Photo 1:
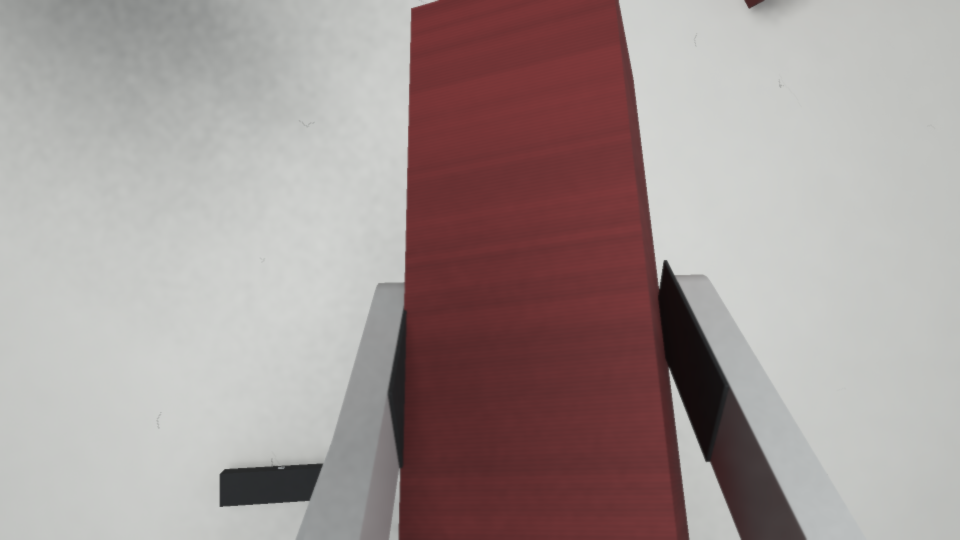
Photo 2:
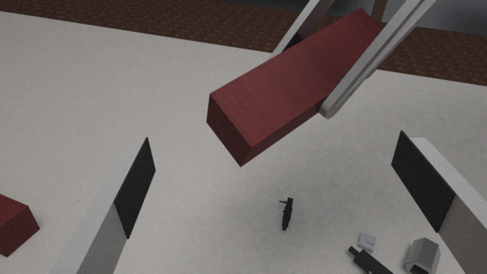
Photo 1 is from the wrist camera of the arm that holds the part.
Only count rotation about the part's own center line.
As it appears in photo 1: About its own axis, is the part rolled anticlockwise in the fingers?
yes

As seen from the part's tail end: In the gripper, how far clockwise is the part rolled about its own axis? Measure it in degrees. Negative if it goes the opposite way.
-18
